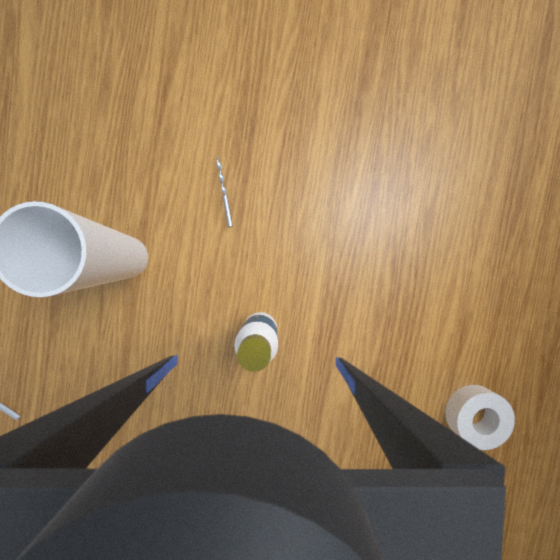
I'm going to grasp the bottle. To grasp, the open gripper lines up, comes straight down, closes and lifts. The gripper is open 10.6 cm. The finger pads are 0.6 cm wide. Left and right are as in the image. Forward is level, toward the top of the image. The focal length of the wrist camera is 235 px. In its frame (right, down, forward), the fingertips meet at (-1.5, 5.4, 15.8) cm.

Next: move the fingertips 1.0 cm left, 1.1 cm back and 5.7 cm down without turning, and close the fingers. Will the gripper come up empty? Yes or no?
No

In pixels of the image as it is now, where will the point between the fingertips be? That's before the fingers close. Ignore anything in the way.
(250, 347)

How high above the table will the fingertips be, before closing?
6.1 cm
